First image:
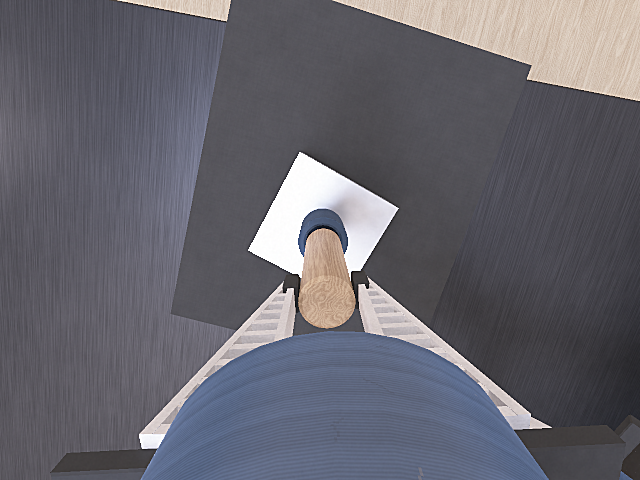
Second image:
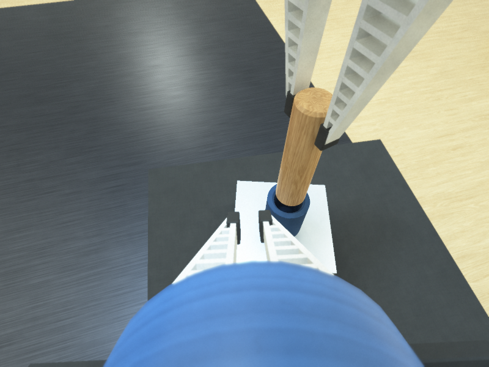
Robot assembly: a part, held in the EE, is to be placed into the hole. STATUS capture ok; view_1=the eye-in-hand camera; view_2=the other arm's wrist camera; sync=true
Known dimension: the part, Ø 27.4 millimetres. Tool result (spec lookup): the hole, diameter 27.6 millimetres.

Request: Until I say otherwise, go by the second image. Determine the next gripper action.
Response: It's lined up and straight, so push it straight in.
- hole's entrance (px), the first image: (323, 242)
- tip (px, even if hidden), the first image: (323, 245)
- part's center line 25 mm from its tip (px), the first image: (323, 254)
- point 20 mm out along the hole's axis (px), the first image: (323, 249)
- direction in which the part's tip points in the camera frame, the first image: [-0.01, -0.24, 0.97]
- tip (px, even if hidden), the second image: (290, 194)
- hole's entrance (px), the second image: (288, 199)
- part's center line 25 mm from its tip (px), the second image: (294, 178)
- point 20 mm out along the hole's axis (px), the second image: (291, 187)
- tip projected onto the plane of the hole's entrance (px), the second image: (288, 199)
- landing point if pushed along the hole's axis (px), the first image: (323, 242)
